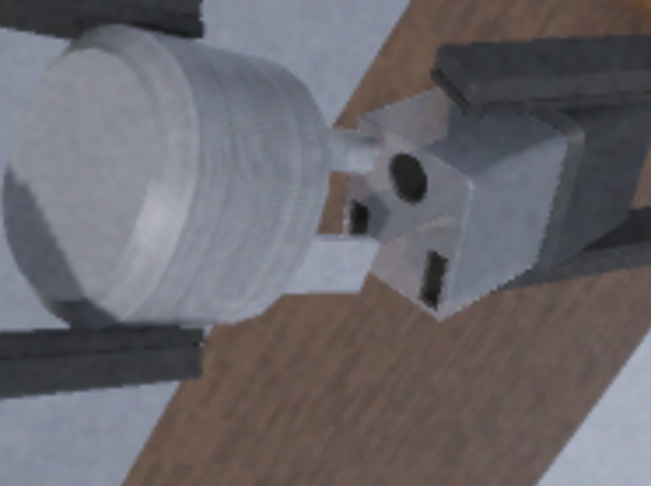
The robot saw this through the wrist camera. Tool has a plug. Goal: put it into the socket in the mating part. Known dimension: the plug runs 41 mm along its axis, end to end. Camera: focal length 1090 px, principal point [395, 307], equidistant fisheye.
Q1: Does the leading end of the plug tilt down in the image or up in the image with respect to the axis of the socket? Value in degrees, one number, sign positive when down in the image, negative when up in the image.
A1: 16.5

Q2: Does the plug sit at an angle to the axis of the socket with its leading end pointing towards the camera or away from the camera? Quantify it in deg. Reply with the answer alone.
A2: Away, 18.9°

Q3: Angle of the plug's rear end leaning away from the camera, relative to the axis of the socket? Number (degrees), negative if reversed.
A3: -18.9

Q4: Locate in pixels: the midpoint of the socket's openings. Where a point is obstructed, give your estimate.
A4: [400, 219]

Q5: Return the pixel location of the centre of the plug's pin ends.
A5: [345, 199]

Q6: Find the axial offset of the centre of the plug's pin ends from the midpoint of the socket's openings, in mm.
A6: 6 mm

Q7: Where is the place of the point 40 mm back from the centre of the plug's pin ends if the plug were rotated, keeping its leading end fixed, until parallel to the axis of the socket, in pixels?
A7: [50, 335]

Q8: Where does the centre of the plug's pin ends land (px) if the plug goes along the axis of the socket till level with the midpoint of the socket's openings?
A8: [381, 183]
